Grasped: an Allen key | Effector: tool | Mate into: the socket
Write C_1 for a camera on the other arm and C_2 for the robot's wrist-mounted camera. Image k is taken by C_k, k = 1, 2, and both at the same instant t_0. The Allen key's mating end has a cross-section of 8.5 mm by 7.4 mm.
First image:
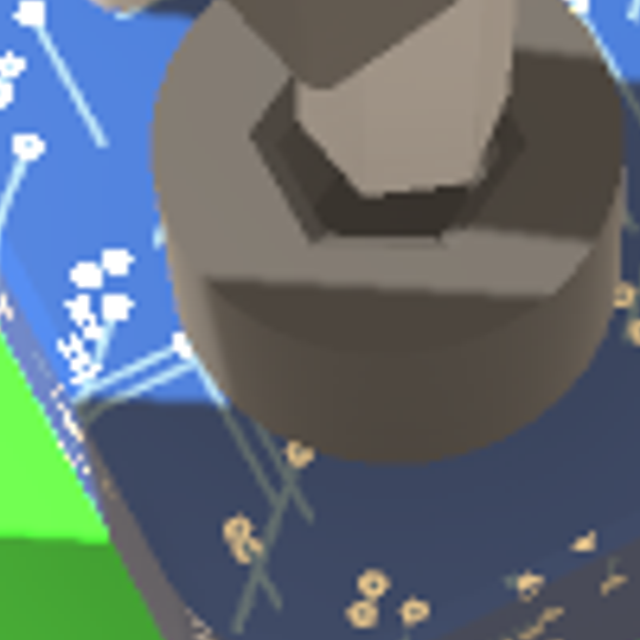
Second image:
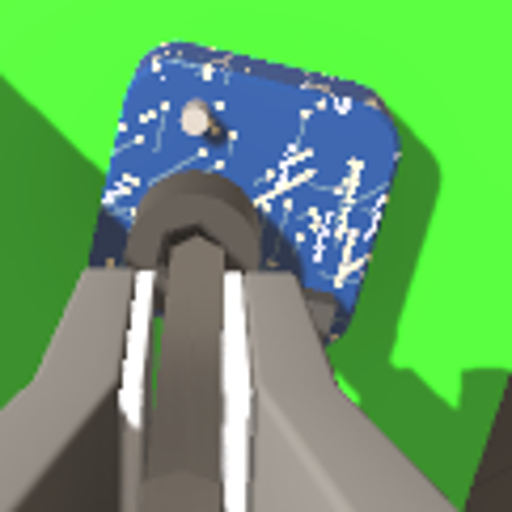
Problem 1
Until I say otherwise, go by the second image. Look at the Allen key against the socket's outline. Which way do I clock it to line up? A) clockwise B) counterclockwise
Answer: A
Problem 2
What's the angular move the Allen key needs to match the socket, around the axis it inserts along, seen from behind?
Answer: 11 degrees clockwise
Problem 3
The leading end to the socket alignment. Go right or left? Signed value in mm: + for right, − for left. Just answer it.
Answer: -1
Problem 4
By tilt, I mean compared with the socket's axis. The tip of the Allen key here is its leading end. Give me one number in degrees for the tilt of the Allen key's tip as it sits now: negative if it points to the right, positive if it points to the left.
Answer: +2°
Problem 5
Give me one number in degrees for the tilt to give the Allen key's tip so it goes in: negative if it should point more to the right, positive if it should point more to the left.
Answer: -2°
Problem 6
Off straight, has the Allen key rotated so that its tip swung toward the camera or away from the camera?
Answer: Toward the camera
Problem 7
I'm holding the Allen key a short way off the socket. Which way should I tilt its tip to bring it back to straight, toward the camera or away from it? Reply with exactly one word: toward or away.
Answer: away
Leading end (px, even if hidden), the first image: [402, 111]
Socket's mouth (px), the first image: [387, 138]
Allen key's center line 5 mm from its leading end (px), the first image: [404, 55]
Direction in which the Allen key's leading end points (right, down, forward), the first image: [-0.08, 0.40, 0.91]
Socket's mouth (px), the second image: [192, 257]
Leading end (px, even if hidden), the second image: [197, 262]
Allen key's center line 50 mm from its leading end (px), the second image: [184, 462]
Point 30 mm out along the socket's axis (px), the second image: [179, 351]
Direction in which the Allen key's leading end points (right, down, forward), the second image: [0.03, -0.34, 0.94]
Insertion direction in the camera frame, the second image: [0.05, -0.30, 0.95]
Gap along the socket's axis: 1 mm
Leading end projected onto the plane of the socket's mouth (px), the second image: [198, 258]
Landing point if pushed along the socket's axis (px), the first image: [403, 127]
